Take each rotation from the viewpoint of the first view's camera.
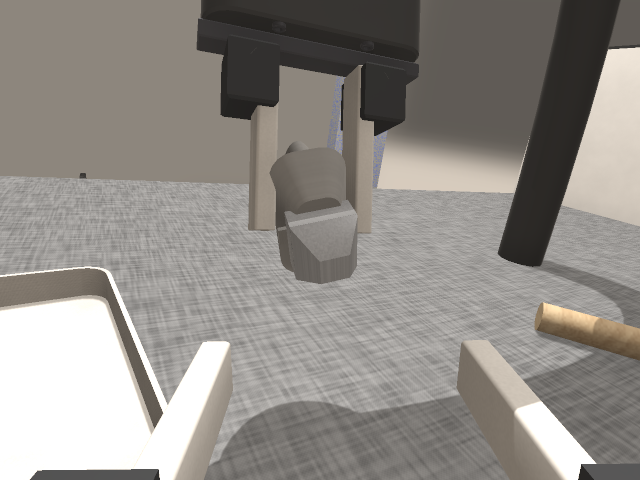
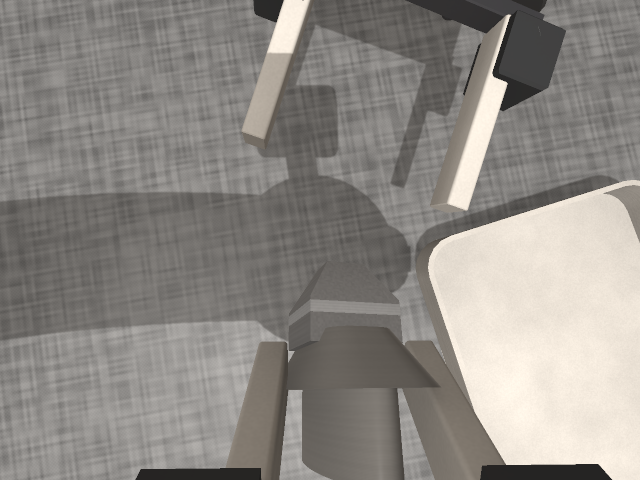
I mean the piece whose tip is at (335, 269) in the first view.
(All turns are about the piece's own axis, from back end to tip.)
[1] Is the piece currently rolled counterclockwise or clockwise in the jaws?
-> Counterclockwise
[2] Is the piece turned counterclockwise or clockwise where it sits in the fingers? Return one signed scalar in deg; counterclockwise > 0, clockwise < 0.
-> +15.9
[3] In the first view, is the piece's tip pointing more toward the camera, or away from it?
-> Toward
